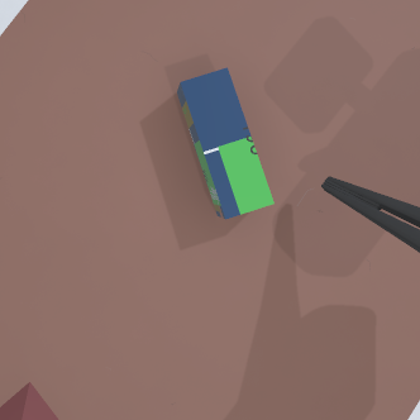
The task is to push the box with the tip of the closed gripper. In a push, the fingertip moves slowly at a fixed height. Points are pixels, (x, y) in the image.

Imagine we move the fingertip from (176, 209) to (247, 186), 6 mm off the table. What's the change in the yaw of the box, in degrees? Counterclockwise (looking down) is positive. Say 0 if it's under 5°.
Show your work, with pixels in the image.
In the image, it goes mostly right.
The center of mass is at (222, 144).
The push's line passes below the center of mass.
Pushing right, below the center of mass, turns it counterclockwise.
Answer: 34
